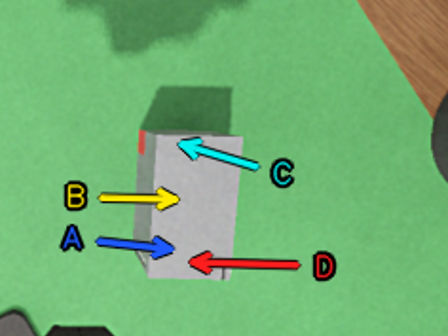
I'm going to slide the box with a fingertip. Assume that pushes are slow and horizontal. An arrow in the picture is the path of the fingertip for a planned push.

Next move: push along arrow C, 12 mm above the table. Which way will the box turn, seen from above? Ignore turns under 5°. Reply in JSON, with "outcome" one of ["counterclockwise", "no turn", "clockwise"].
{"outcome": "counterclockwise"}
